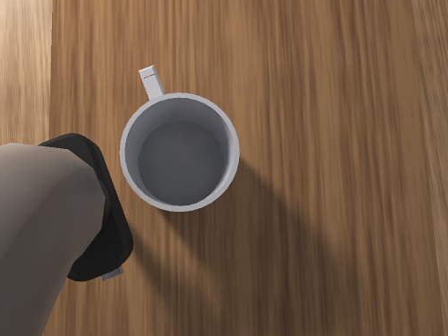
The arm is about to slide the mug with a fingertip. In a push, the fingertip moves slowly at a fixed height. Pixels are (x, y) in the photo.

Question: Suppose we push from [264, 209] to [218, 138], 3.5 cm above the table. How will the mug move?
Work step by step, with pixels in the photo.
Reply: In the photo, it goes mostly up.
The center of mass is at [177, 151].
The push's line passes right of the center of mass.
Pushing up, right of the center of mass, turns it counterclockwise.
Answer: It slides, and turns counterclockwise by about 30° (seen from above).
